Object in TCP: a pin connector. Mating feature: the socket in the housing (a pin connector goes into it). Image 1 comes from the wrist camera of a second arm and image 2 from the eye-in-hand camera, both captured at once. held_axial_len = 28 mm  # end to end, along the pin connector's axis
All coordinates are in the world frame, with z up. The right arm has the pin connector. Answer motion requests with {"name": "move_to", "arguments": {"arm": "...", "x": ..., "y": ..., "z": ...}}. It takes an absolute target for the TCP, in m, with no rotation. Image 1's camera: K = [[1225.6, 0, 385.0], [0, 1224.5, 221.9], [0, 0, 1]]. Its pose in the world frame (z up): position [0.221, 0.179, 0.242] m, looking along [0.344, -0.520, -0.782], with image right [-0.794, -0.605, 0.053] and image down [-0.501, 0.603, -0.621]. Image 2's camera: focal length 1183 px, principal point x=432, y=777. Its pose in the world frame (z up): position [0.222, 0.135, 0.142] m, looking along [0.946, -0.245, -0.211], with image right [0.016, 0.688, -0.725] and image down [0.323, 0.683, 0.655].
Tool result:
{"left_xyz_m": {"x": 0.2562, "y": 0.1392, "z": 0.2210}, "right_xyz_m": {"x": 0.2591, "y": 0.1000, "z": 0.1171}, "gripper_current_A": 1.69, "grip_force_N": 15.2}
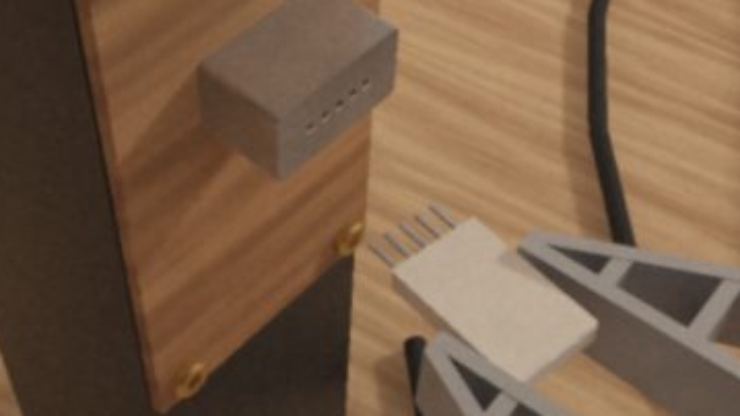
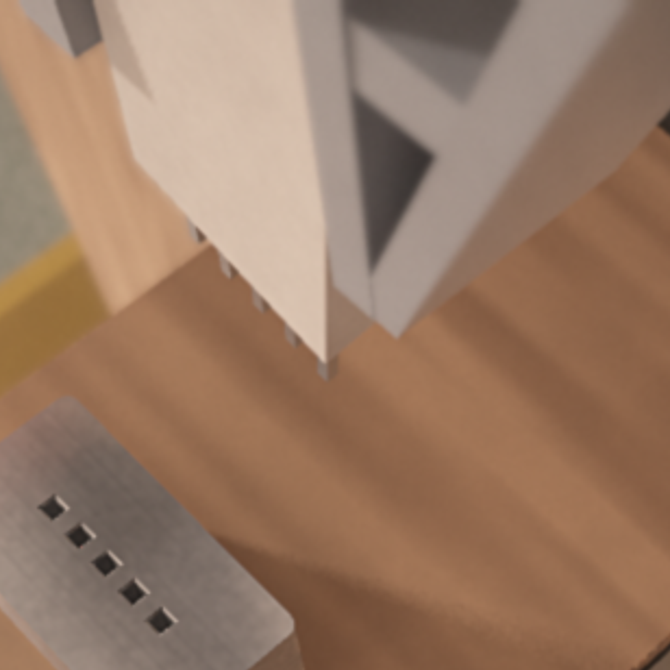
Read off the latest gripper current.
1.69 A
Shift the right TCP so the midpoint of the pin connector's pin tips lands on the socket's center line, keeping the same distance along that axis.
{"name": "move_to", "arguments": {"arm": "right", "x": 0.2591, "y": 0.1001, "z": 0.1313}}
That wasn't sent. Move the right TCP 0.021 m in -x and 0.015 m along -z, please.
{"name": "move_to", "arguments": {"arm": "right", "x": 0.2381, "y": 0.1000, "z": 0.1021}}
